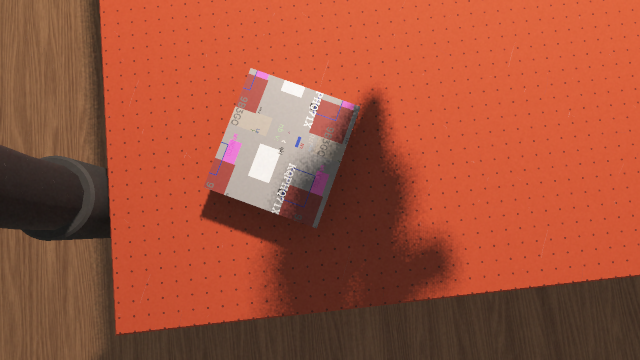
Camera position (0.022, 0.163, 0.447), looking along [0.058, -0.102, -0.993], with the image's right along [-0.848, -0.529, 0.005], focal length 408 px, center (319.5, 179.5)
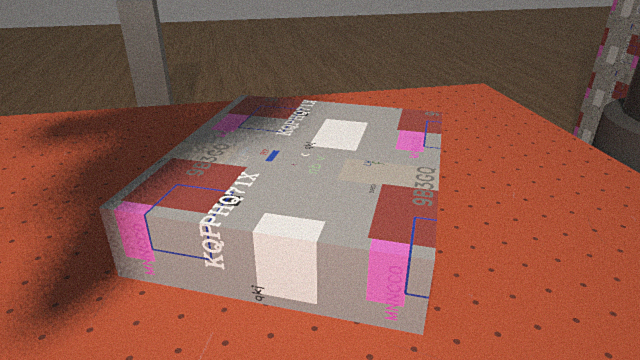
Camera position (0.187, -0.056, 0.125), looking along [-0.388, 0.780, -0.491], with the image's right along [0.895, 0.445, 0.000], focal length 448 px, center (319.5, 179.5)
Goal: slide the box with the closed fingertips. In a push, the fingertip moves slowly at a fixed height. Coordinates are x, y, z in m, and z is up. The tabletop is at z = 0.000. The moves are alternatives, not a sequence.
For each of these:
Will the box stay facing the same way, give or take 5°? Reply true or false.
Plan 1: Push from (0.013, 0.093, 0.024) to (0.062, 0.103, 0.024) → true
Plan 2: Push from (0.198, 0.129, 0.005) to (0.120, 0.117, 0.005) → true
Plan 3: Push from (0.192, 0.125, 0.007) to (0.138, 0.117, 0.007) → true
